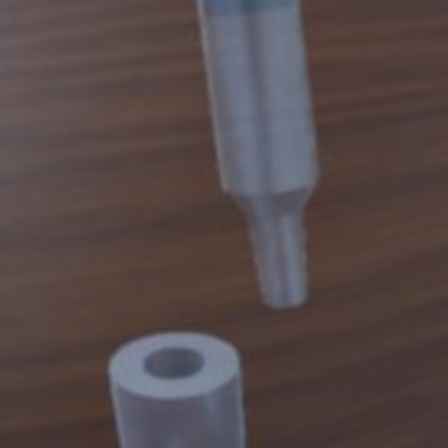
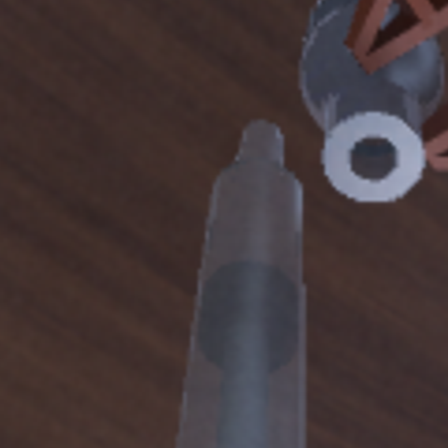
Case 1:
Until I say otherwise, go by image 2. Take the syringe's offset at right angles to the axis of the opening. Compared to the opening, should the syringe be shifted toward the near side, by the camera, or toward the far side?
Toward the far side, 3 mm.
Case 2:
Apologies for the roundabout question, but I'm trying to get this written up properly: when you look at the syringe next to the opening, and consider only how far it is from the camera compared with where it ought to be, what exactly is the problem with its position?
It's too close to the camera
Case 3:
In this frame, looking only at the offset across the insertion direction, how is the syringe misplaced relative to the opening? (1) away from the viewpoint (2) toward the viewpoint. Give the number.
2
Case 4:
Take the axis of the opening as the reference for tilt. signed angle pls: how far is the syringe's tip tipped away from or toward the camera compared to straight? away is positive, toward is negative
-4°
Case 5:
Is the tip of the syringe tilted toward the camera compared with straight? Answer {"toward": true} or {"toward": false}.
{"toward": true}
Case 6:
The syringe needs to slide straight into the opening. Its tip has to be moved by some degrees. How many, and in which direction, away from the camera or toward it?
4 degrees, away from the camera.
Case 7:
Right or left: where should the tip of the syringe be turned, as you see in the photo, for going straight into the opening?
right
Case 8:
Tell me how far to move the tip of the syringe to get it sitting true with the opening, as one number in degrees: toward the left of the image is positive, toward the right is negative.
-4°
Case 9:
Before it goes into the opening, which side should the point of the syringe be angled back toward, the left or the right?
It should be angled back toward the right.
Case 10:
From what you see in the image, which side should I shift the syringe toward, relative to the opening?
The right
